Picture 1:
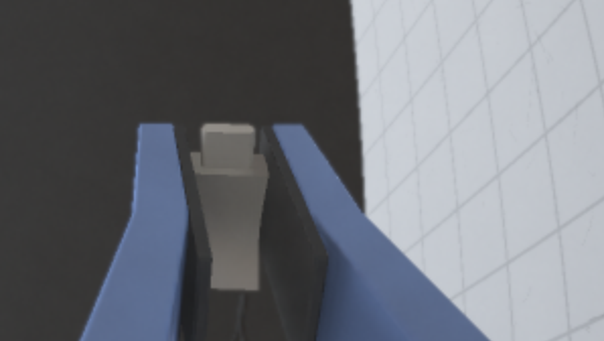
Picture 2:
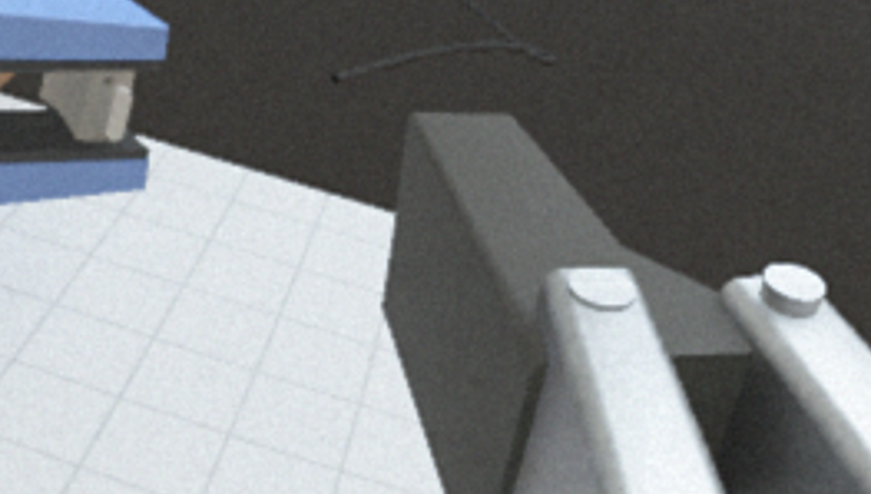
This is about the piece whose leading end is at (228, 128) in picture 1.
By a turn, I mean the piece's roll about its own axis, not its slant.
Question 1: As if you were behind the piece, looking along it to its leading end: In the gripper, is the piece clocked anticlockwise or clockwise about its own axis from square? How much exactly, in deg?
anticlockwise, 7 degrees
